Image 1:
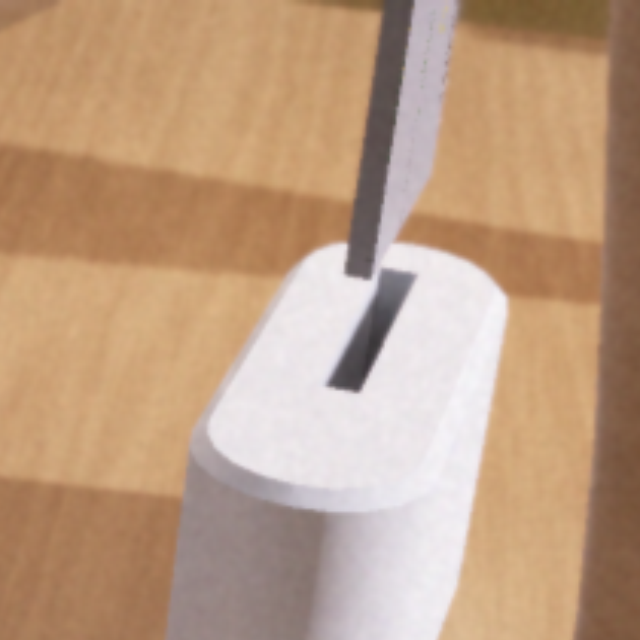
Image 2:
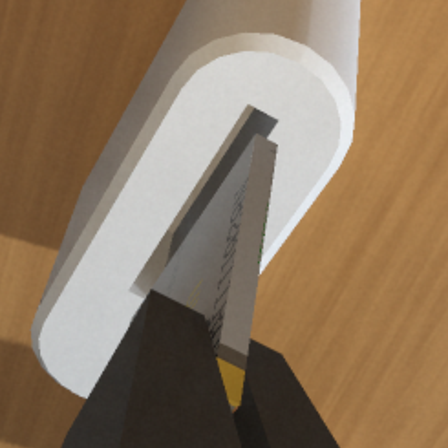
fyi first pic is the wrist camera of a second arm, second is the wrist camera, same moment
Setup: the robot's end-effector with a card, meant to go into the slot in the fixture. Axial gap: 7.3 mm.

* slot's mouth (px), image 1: (370, 326)
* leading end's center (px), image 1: (388, 224)
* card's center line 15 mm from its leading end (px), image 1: (418, 30)
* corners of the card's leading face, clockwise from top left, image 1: (404, 172), (430, 176), (371, 282), (342, 276)
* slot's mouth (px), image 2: (198, 211)
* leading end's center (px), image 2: (199, 236)
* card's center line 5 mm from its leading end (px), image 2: (192, 269)
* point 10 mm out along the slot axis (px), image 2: (184, 274)
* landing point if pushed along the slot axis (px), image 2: (209, 191)
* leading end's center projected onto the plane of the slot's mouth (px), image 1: (374, 314)

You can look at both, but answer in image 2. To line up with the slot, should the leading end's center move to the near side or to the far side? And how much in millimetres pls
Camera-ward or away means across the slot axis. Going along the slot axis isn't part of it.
far side, 2.5 mm

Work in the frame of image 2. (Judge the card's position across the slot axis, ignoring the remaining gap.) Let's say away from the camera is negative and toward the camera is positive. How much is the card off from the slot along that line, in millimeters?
+2.5 mm

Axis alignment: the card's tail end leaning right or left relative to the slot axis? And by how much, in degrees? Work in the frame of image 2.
0°

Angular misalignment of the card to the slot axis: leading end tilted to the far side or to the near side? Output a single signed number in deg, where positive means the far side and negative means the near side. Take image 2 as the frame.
0

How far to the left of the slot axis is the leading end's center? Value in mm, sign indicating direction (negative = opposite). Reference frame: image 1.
-0.2
